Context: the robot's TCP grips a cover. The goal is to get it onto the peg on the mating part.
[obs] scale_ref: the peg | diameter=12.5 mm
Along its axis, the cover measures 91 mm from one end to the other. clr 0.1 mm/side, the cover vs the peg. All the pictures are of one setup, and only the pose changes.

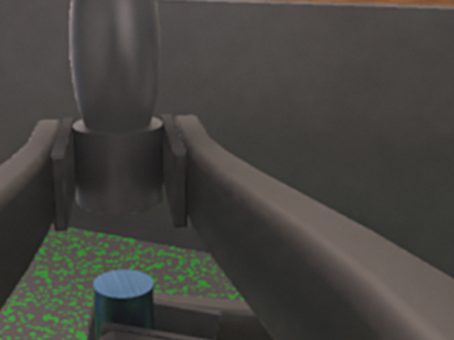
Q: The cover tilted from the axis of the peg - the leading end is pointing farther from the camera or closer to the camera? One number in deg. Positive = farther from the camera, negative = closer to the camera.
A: 0.0
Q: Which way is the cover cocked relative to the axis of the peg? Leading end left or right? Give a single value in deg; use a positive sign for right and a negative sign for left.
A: 0.0
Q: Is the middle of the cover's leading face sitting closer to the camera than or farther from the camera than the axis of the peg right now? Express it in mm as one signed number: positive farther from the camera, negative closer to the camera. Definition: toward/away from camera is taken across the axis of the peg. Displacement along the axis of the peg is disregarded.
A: -3.5
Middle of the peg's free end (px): (123, 283)
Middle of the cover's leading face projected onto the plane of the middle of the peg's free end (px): (122, 291)
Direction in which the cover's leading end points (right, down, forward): [0.04, 0.97, 0.24]
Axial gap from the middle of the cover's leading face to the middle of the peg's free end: 19.5 mm

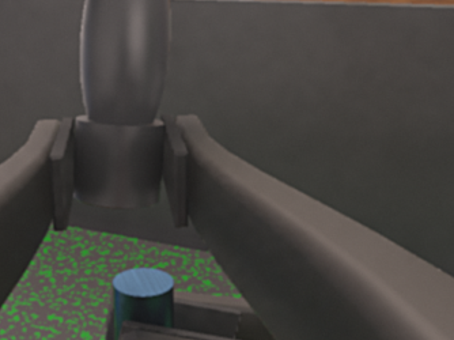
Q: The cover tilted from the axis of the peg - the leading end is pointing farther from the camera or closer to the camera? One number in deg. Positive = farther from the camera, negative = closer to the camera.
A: -6.0
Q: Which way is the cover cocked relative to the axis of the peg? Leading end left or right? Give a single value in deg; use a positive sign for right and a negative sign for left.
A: -5.1
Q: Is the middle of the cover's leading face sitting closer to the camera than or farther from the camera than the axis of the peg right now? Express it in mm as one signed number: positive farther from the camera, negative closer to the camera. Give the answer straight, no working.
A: -3.6
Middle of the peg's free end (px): (143, 281)
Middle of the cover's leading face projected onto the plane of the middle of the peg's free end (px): (119, 290)
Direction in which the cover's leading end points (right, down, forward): [-0.05, 0.99, 0.14]
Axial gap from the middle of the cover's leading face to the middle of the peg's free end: 19.5 mm

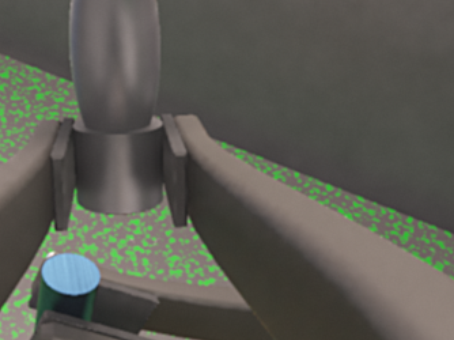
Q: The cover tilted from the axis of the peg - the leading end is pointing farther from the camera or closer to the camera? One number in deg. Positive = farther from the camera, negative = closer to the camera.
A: -15.4
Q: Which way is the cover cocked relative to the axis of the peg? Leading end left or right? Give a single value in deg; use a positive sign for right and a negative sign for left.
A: 12.1
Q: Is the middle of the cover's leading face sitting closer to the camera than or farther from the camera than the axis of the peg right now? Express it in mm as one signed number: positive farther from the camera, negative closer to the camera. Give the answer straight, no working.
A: -1.6
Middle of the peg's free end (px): (71, 273)
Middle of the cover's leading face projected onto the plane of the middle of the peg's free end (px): (102, 284)
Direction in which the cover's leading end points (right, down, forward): [0.04, 0.97, 0.24]
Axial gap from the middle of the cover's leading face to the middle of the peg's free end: 22.4 mm

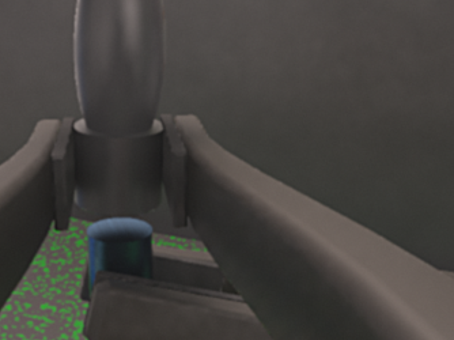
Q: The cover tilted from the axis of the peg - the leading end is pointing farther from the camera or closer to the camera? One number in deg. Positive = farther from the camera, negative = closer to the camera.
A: 2.2
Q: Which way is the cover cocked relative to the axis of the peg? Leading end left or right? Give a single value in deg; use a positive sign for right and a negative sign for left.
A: -2.3
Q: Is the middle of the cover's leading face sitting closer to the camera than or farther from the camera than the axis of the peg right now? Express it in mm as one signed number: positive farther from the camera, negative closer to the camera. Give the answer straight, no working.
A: 4.7
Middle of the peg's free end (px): (119, 230)
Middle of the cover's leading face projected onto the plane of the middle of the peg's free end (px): (118, 220)
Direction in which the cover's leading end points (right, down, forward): [0.00, 0.96, 0.28]
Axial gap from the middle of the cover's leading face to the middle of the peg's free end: 4.3 mm

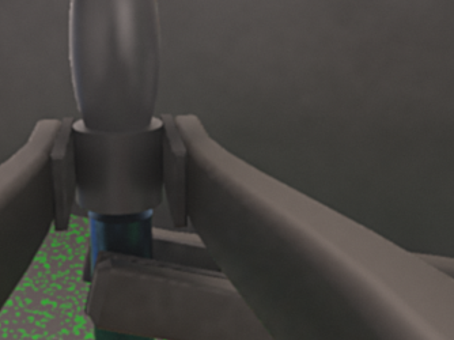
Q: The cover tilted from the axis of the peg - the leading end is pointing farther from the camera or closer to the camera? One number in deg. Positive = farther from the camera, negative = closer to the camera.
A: 0.0
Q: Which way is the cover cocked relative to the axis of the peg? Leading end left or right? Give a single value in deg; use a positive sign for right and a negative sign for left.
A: 0.0
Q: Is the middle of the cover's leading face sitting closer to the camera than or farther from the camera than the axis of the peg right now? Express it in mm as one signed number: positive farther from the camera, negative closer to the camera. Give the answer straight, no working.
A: 0.0
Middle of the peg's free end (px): (120, 212)
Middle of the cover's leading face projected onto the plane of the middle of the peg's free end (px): (120, 212)
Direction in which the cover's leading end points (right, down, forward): [0.04, 0.97, 0.24]
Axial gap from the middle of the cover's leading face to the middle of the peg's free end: 2.6 mm

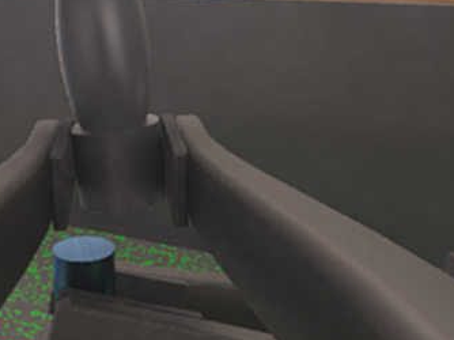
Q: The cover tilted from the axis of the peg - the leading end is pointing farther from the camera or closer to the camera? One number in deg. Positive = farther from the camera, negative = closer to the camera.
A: -0.6
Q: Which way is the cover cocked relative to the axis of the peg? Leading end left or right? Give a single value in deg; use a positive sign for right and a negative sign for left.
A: 6.2
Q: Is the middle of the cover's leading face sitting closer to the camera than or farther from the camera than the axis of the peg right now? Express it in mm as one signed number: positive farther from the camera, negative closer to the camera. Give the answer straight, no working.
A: -1.0
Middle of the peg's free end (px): (83, 248)
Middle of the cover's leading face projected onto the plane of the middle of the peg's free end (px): (125, 249)
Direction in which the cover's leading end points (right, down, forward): [0.13, 0.97, 0.22]
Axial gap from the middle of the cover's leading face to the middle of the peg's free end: 10.4 mm

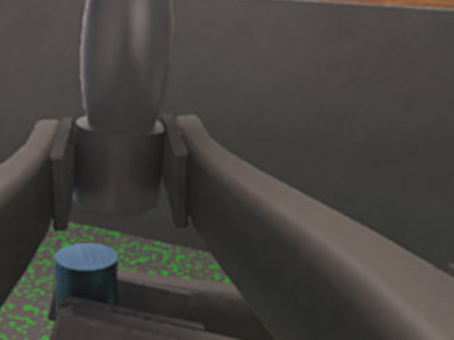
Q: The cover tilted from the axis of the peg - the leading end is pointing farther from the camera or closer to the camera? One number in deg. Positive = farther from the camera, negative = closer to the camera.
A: 0.3
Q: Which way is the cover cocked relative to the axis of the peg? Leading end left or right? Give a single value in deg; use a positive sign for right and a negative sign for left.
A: -3.5
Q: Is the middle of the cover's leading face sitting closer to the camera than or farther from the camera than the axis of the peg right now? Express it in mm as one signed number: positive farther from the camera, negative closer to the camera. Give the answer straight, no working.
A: 1.4
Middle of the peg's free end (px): (86, 256)
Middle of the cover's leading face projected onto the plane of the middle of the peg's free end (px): (115, 253)
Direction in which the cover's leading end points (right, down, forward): [-0.06, 0.97, 0.25]
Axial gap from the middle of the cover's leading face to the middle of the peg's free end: 11.2 mm

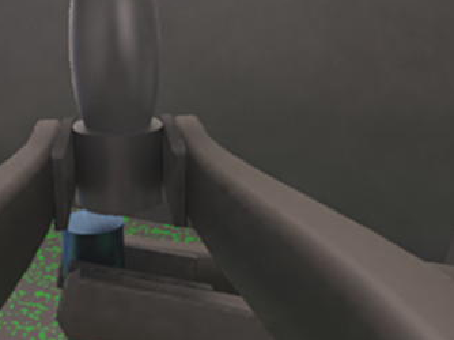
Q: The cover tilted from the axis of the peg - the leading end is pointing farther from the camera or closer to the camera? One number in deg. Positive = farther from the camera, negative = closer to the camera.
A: 0.0
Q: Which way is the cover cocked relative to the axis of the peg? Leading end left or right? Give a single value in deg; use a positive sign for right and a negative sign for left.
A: 0.0
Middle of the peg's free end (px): (92, 221)
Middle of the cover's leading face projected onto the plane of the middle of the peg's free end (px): (120, 220)
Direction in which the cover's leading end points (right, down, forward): [0.04, 0.96, 0.26]
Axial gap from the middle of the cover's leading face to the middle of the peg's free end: 4.2 mm
